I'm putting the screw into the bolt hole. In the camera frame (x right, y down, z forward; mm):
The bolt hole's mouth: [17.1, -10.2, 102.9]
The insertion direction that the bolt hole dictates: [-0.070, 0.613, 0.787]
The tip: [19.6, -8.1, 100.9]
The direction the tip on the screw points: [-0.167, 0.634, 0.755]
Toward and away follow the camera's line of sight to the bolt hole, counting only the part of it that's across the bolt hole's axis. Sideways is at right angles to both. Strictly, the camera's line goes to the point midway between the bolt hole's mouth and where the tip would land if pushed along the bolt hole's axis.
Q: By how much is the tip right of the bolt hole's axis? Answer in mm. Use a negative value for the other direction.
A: 3.3
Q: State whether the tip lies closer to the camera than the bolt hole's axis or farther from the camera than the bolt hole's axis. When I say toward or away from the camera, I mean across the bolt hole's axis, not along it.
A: Closer
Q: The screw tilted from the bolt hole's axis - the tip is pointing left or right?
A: Left
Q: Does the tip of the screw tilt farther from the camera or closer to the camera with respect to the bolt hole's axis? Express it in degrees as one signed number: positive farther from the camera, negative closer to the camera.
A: -3.8
